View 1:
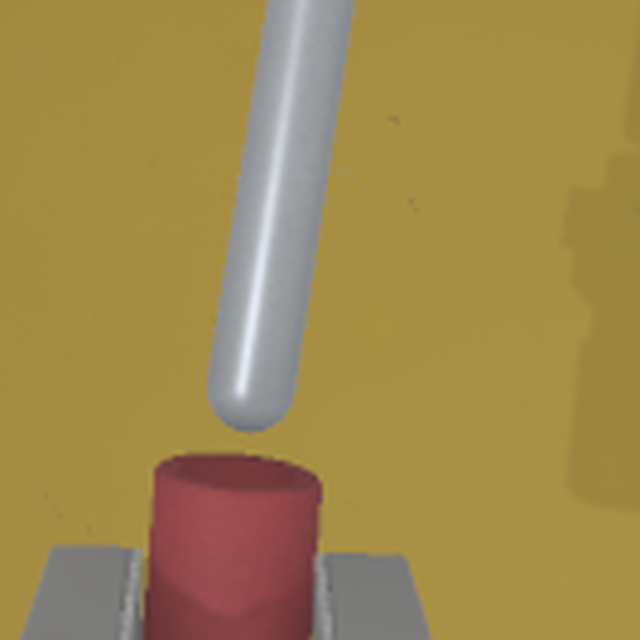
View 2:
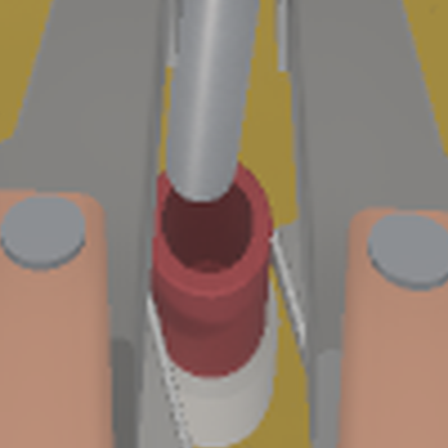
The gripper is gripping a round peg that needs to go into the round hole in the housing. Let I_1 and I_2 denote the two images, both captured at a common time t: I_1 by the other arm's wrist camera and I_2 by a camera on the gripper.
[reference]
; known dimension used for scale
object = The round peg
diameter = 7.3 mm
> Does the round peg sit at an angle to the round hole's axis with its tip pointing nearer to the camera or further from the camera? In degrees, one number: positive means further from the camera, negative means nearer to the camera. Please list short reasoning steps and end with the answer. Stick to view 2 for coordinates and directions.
If it were straight, the round peg would be seen about 19° from end-on
It's seen about 24° from end-on
Its rear end leans 24 - 19 = 5° further from the camera, so its tip points nearer to the camera
=> -5
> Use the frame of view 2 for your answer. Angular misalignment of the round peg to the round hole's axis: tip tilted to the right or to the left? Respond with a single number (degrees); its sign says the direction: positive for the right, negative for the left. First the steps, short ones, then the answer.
Tip at x=199, y=177
30 mm back along its center line: x=216, y=24
If it were straight, that would be at x=195, y=50
The difference has a component of 20.9 px to the right
At about 11.07 px/mm, that's 20.9 / 11.07 = 1.9 mm
Its rear end leans asin(1.9 / 30) = 4° that way, so its tip points to the left
=> -4
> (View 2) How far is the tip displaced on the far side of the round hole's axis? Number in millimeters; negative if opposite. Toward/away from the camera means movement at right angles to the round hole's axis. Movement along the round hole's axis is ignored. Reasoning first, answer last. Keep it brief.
View 2: tip at x=199, y=177, round hole at x=207, y=220
View 1: tip at x=243, y=430, round hole at x=238, y=472
Let g be the gap along the axis, d the offset away from view 2's camera, and s the offset to the right in view 2
s ≈ -0.8 mm
In view 2 it looks 3.9 mm out along the axis: 0.31 g + 0.95 d + 0.01 s = 3.9
In view 1 it looks 3.2 mm out along the axis: 0.97 g + 0.22 d - 0.06 s = 3.2
Solving: g = 2.5 mm, d = 3.3 mm
=> 3.3
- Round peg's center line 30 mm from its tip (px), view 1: x=300, y=68
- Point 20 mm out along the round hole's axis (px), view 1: x=257, y=219
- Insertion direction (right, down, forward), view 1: [-0.08, 1.00, -0.05]
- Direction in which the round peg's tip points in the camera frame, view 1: [-0.16, 0.98, -0.10]
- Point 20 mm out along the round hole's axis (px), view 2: x=206, y=144
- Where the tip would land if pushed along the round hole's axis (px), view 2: x=199, y=186
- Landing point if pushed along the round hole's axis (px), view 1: x=241, y=462
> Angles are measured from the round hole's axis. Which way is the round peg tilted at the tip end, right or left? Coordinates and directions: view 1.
Left
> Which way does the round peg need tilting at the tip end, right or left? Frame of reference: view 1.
Right
